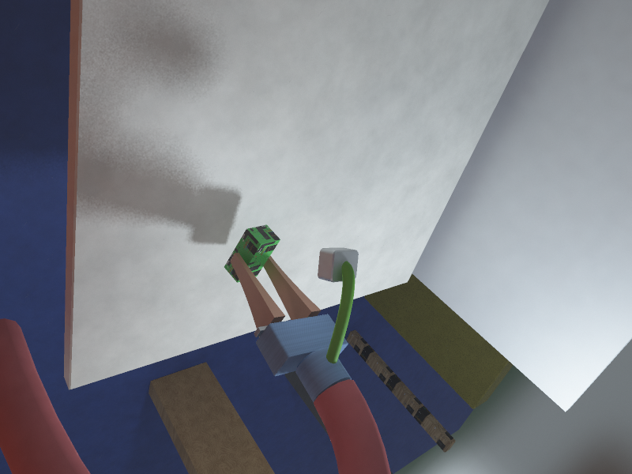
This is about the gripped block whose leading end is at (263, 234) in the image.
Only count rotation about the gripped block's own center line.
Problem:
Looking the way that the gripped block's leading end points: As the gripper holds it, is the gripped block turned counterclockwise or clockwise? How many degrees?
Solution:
13° clockwise
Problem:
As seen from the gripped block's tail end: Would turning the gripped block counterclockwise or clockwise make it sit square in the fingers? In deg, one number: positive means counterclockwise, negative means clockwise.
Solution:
+13
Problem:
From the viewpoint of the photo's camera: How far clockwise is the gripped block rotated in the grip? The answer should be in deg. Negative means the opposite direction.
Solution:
-13
